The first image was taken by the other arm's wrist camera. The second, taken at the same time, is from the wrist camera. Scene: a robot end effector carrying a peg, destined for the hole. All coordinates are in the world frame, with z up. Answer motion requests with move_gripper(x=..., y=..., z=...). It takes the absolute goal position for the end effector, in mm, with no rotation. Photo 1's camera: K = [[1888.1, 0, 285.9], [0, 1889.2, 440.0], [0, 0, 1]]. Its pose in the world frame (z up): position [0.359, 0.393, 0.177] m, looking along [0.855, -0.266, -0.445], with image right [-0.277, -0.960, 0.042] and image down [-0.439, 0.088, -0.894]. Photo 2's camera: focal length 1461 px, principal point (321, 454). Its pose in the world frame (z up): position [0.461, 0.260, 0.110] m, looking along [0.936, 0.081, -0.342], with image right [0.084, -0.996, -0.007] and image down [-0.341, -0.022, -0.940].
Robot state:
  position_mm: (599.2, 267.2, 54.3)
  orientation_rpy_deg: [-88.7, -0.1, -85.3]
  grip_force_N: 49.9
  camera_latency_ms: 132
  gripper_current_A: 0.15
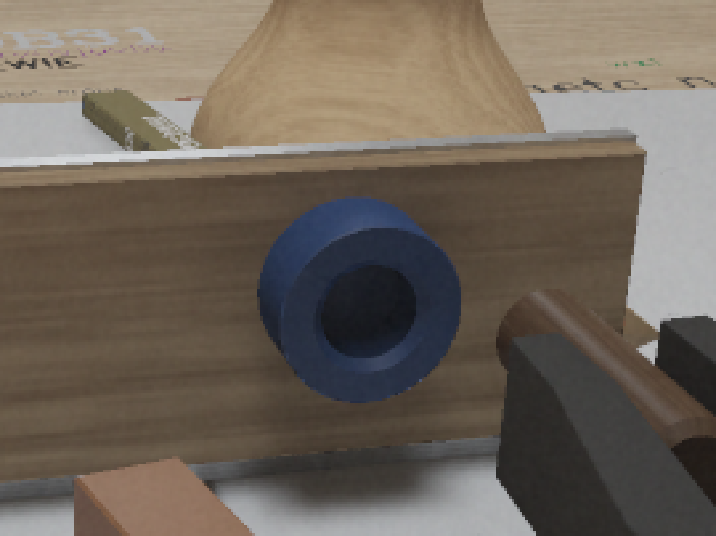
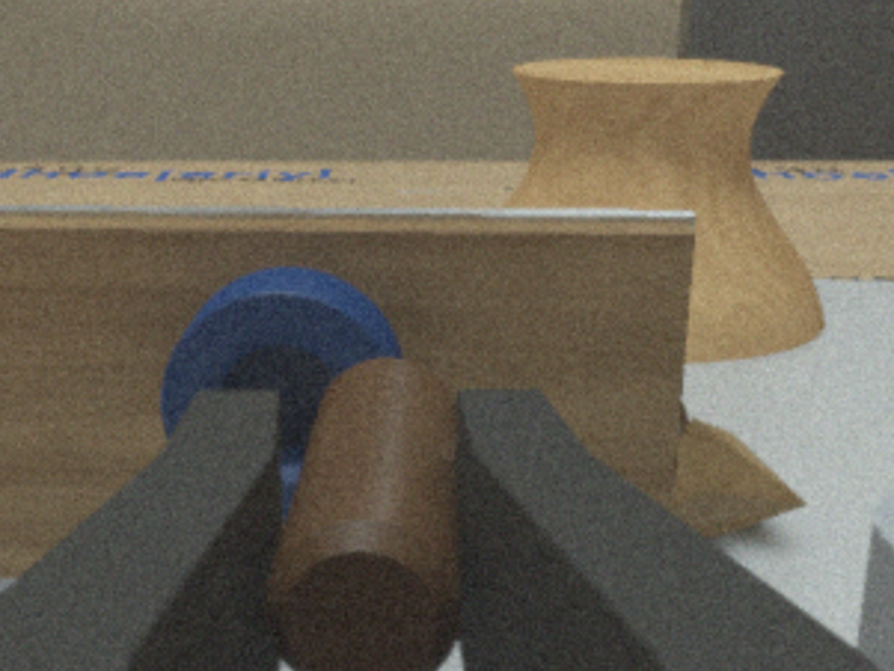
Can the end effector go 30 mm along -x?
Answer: move_gripper(x=569.2, y=267.2, z=54.3)

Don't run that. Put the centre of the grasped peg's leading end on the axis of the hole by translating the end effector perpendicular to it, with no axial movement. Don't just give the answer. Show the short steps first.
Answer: Now at (599.2, 267.2, 54.3)
Move by (0.0, 17.0, -10.5)
x: 599.2 + 0.0 = 599.2
y: 267.2 + 17.0 = 284.2
z: 54.3 - 10.5 = 43.8
Final answer: move_gripper(x=599.2, y=284.2, z=43.8)
